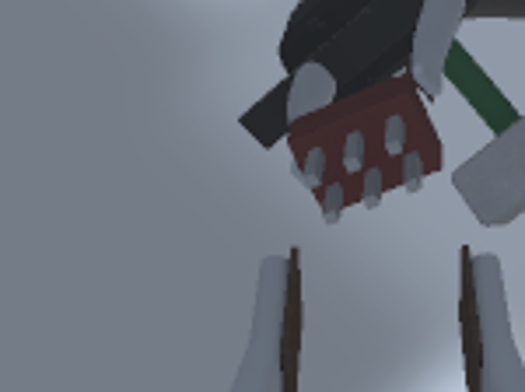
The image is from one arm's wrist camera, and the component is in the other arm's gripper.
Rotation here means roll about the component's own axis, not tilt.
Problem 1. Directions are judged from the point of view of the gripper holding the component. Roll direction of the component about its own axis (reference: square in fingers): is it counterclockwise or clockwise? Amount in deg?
counterclockwise, 17.3°

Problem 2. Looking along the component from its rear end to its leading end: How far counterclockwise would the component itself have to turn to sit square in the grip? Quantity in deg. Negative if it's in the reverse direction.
-17.3

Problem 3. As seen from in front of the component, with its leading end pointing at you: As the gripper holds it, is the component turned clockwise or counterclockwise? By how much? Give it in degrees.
clockwise, 17.3°
